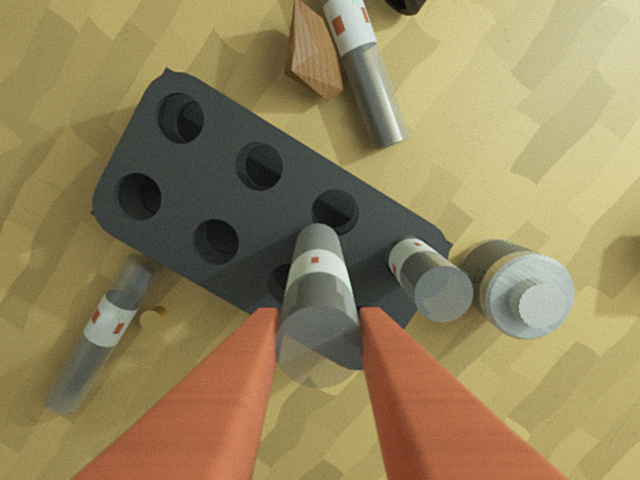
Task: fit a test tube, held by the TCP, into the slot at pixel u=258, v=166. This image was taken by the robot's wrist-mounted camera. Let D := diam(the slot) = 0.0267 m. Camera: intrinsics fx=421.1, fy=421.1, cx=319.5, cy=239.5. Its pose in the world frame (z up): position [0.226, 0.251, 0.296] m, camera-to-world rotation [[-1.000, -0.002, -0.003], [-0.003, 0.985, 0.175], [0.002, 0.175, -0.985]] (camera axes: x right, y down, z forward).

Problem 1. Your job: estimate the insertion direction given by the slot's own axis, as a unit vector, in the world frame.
[0.00, 0.00, -1.00]
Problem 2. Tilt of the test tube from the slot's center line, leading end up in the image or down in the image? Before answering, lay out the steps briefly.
Leading end at x=317, y=244
50 mm back along its center line: x=318, y=269
If it were straight, that would be at x=317, y=265
The difference has a component of 3.9 px down in the image
At about 2.2 px/mm, that's 3.9 / 2.2 = 1.8 mm
Its rear end leans asin(1.8 / 50) = 2° that way, so its leading end points up in the image
Answer: up
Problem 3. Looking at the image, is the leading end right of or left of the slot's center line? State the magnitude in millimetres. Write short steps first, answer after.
Leading end at x=317, y=244, slot at x=258, y=166
Gap along the axis ≈ 3.0 mm
Pushed straight in, it lands at x=317, y=243
Its miss has a component of 58.1 px right
Scale that way ≈ 1.8 px/mm
Offset = 58.1 / 1.8 = 32.3 mm
Answer: right, 32.3 mm
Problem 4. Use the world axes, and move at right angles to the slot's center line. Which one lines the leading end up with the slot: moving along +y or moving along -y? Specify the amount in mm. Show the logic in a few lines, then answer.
Move right ≈ -32.4 mm, along [-1.00, 0.00, 0.00]
Move down in the image ≈ -42.7 mm, along [0.00, 1.00, 0.00]
y: -32.4 × 0.0 + -42.7 × 1.0 = -42.7 mm
Answer: -y, 42.7 mm
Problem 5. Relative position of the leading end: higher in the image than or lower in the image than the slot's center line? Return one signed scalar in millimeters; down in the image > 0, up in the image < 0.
42.7
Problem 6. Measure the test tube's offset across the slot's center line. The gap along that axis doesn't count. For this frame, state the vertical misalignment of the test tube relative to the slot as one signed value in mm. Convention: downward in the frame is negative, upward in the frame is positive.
-42.7 mm
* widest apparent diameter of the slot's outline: 50 px
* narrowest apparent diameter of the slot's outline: 48 px
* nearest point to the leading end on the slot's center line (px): x=257, y=166
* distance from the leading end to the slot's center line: 53.6 mm
